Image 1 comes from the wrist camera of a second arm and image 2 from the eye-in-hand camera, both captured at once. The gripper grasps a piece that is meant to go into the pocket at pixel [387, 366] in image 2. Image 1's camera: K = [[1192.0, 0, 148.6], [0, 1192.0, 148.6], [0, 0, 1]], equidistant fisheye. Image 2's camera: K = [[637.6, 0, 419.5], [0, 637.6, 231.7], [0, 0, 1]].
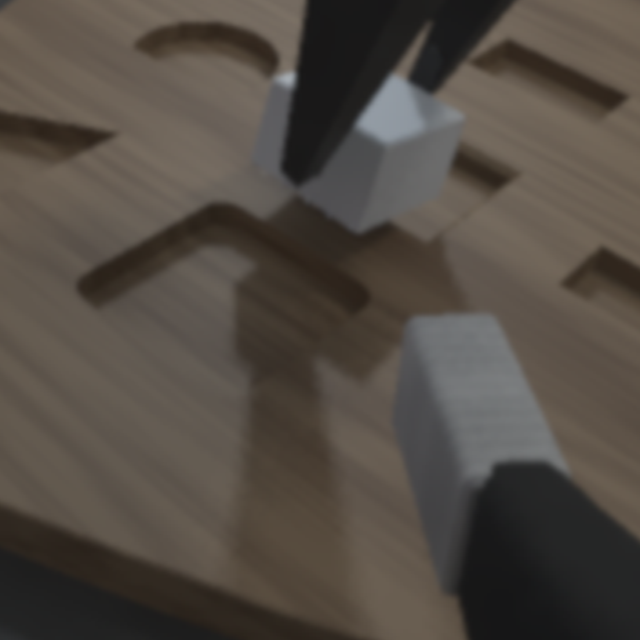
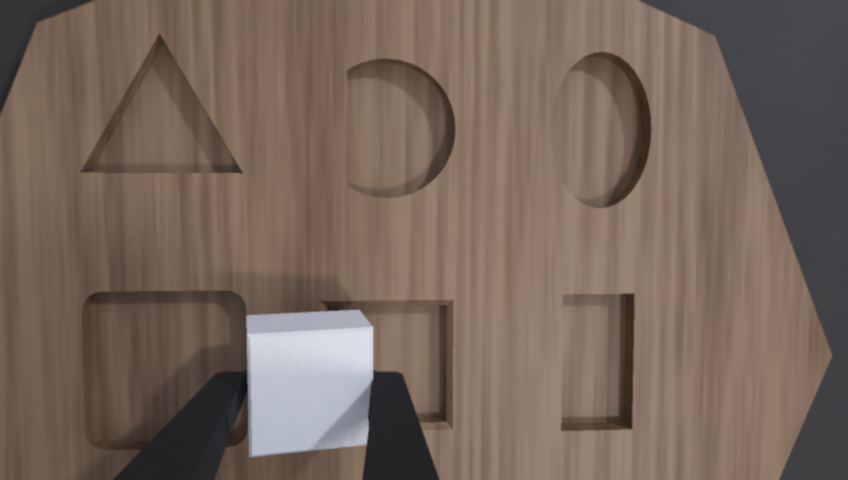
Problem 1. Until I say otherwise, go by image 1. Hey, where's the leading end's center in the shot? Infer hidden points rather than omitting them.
(345, 182)

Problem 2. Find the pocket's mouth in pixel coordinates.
(412, 169)

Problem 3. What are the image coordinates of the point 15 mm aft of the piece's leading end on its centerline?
(364, 122)

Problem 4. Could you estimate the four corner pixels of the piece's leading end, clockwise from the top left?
(254, 165), (335, 137), (433, 198), (356, 233)

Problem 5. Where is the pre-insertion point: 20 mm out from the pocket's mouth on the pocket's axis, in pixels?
(424, 97)

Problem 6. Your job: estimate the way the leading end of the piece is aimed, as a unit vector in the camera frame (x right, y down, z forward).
[-0.19, 0.86, 0.48]

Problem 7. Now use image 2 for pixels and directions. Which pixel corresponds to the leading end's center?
(304, 365)

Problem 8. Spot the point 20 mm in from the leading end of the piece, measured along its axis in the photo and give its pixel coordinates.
(311, 390)

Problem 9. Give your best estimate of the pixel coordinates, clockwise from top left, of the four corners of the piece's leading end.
(249, 317), (356, 311), (356, 411), (251, 421)

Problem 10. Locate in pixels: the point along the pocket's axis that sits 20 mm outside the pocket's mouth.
(388, 386)

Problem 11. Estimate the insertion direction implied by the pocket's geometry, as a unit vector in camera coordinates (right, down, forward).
[-0.07, -0.05, 1.00]

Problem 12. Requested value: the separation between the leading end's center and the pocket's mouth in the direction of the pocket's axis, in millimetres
6.5 mm

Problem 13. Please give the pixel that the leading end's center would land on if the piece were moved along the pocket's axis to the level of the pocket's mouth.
(306, 360)

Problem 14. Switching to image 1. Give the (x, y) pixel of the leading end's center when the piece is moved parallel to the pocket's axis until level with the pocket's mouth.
(342, 205)

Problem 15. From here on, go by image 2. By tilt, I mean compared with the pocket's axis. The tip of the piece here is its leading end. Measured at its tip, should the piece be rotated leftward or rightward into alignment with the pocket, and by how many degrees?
Rightward, 11°

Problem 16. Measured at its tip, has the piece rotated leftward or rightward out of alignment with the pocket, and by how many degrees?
Leftward, 11°

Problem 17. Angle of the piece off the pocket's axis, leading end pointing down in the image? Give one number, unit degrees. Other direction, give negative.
-3

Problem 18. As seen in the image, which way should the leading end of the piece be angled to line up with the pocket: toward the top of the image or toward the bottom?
bottom

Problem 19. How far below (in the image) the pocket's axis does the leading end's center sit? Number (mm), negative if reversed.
-2.3

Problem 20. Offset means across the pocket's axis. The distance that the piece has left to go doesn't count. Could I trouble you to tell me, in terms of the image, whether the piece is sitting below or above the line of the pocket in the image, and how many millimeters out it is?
Above, 2.3 mm
